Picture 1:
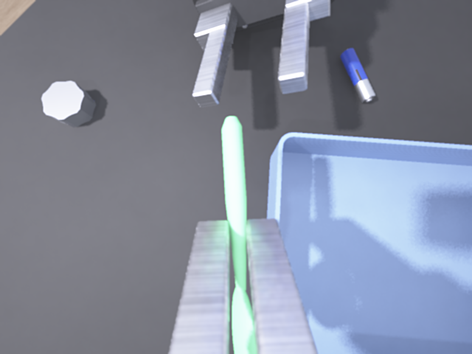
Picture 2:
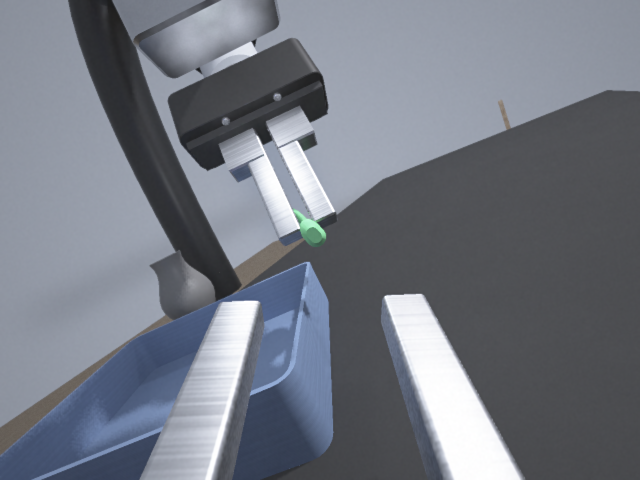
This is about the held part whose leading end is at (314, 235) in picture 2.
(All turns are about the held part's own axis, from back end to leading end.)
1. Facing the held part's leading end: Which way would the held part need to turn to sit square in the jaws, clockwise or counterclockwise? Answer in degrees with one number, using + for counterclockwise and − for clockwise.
-16.6
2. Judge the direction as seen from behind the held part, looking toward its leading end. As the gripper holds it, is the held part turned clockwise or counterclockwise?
clockwise
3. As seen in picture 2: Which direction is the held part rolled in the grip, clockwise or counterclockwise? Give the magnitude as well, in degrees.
counterclockwise, 16.6 degrees
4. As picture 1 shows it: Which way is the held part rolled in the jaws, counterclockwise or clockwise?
clockwise
